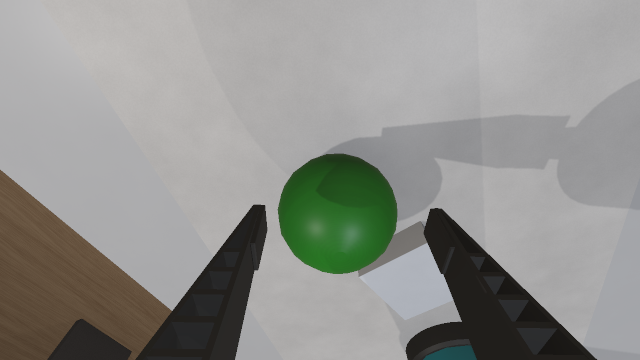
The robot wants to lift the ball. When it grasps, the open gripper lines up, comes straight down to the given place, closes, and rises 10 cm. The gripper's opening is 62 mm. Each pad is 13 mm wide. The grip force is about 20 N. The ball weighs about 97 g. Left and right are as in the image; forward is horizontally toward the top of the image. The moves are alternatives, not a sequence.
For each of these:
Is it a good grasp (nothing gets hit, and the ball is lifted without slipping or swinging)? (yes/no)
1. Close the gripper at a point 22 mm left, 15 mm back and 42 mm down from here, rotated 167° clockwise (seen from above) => no
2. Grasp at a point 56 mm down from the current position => no
